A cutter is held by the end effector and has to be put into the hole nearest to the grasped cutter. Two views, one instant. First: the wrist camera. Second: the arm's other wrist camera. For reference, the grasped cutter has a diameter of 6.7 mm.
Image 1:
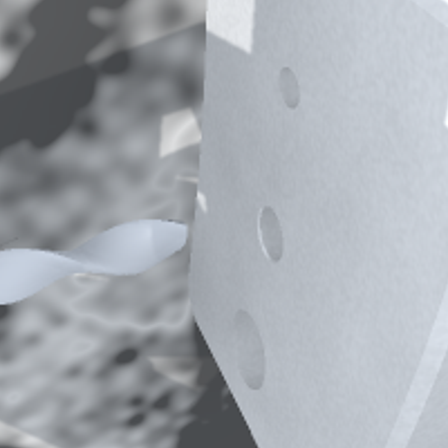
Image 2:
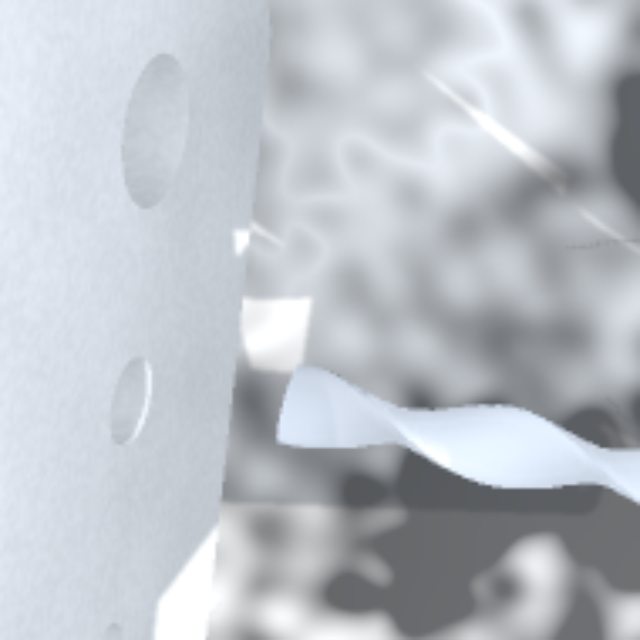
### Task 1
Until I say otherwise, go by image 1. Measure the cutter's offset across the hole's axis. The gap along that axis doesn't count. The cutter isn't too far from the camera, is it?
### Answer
Yes, it is.
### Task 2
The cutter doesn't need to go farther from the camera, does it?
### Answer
No, it doesn't.
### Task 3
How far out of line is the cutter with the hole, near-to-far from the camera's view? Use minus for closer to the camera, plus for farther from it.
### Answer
+4.1 mm
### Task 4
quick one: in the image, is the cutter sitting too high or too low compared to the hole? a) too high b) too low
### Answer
a
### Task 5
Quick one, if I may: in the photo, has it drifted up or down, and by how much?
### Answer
Up, 2.7 mm
